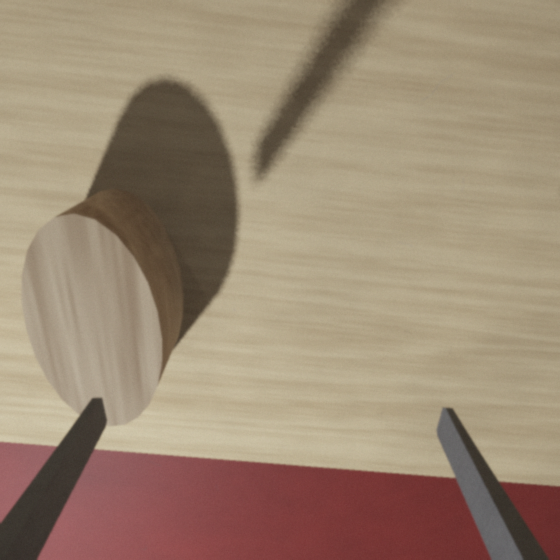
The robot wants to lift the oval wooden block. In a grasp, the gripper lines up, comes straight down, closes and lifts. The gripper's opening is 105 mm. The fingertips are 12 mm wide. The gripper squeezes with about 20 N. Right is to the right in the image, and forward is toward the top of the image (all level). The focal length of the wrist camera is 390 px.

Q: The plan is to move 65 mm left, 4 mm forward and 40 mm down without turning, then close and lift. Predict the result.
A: It's held firmly, and lifts cleanly.
